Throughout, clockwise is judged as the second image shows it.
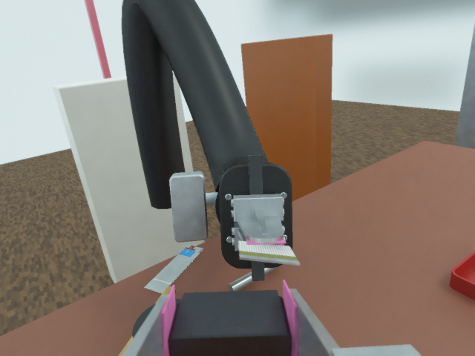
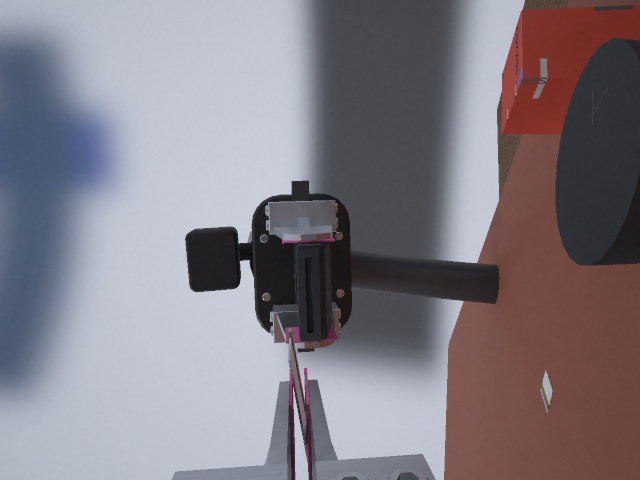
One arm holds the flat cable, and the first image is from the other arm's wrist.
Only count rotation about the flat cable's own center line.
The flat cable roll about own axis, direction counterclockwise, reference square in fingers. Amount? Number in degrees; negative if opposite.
8
